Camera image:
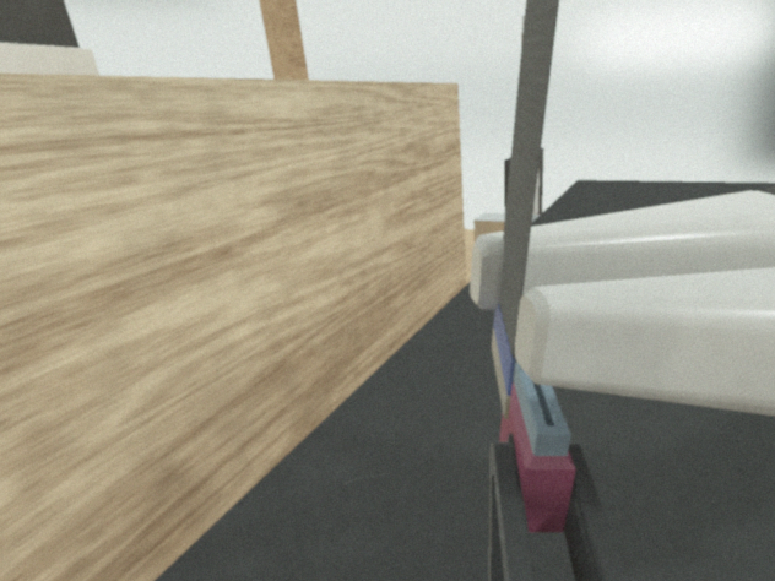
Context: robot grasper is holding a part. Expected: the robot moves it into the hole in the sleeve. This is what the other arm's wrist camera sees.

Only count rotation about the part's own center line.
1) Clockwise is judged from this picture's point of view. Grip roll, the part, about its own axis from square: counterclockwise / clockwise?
Clockwise
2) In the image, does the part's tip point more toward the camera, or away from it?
Away
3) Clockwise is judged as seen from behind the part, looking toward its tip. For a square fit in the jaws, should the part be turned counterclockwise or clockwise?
Counterclockwise
